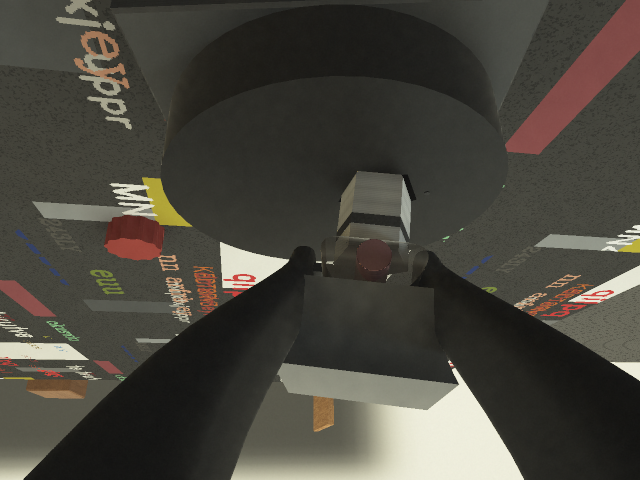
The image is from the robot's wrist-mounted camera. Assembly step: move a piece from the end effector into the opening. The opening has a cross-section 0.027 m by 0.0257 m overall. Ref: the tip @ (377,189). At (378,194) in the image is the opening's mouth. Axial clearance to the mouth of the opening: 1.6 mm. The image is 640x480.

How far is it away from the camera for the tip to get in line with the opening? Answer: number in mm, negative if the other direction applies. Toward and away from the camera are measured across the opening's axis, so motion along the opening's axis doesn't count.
5.8

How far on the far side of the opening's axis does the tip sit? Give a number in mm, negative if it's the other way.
-5.8

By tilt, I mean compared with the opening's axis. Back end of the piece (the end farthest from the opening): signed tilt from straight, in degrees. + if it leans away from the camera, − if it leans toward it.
-2°

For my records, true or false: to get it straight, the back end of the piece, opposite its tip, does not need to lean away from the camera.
False

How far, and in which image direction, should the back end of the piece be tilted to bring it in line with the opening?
8° to the right
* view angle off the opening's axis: 60°
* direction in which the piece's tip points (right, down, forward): [0.13, -0.89, 0.44]
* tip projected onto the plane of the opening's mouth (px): (377,185)
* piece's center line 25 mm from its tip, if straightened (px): (382,260)
